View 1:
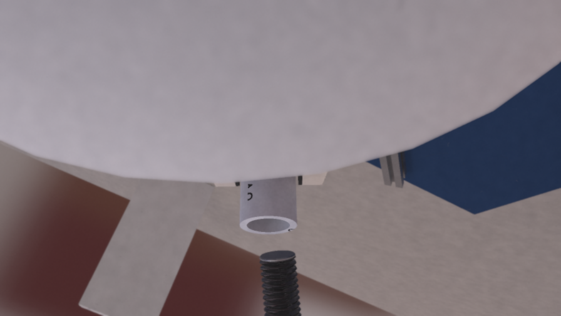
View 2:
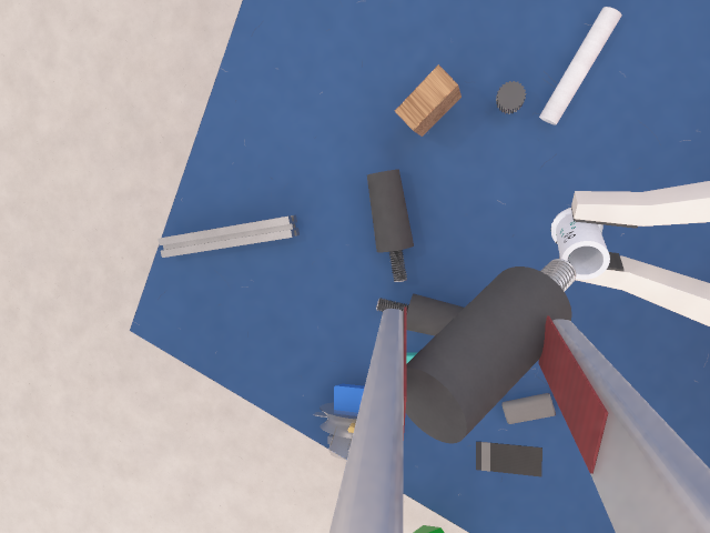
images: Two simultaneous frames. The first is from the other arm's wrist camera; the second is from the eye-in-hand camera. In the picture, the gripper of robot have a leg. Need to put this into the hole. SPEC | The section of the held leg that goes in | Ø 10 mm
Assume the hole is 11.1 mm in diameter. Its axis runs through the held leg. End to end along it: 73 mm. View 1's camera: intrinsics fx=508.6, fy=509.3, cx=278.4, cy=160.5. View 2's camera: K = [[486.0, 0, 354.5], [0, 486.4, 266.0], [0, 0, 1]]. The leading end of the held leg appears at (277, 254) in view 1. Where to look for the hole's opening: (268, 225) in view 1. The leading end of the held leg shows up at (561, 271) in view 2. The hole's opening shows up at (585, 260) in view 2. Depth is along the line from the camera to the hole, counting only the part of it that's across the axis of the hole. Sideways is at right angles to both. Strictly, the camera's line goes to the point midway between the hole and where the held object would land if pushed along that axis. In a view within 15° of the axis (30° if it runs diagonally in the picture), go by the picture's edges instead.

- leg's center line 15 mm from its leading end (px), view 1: (282, 309)
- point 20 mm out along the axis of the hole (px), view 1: (268, 305)
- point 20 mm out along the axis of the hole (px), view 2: (594, 293)
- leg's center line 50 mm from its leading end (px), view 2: (480, 353)
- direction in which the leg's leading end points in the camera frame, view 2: [0.69, -0.44, 0.58]
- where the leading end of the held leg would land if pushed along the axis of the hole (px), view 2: (560, 263)
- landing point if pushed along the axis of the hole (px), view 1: (277, 234)

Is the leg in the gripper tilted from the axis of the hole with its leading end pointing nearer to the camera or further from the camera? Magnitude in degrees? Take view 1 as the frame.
nearer, 29°

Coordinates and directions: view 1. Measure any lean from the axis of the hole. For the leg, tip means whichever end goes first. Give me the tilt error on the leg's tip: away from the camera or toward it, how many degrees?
Toward the camera, 29°

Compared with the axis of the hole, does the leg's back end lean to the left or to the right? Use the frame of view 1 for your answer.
right

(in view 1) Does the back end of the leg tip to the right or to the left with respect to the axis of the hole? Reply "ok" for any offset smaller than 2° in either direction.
right

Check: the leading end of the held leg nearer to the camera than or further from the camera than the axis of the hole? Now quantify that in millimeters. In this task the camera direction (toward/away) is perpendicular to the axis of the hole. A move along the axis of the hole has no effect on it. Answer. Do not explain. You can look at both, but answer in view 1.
further, 7 mm

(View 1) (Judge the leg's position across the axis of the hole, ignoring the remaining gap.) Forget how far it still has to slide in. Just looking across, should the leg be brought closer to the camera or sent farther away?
closer
